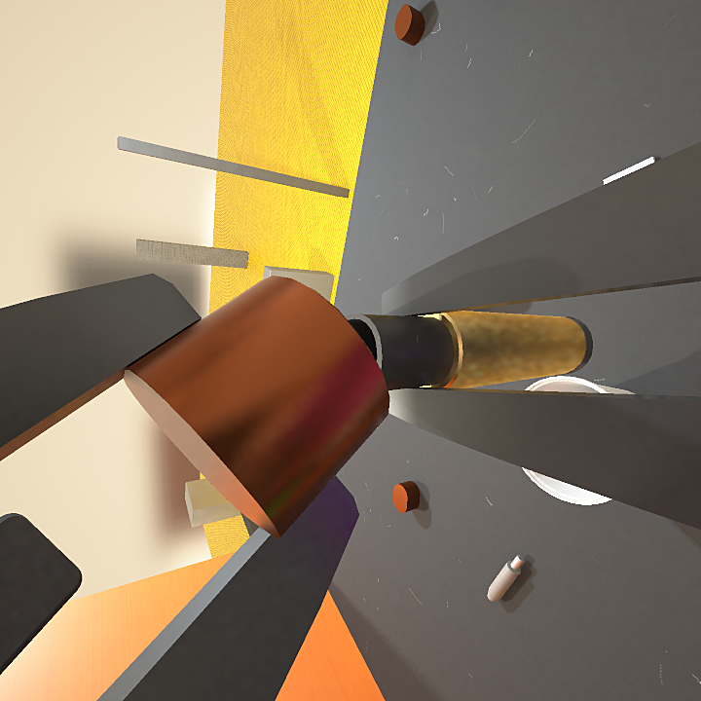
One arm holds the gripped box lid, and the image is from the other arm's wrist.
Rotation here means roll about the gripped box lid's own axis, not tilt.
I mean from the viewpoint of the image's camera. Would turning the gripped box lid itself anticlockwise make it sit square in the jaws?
Yes
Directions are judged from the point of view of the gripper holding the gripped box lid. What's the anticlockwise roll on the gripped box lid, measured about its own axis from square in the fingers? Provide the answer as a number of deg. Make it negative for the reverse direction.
-6
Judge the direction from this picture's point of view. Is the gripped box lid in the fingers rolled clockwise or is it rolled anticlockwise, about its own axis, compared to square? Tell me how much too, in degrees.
Clockwise, 6°
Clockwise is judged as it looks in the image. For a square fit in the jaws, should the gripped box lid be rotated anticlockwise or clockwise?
Anticlockwise
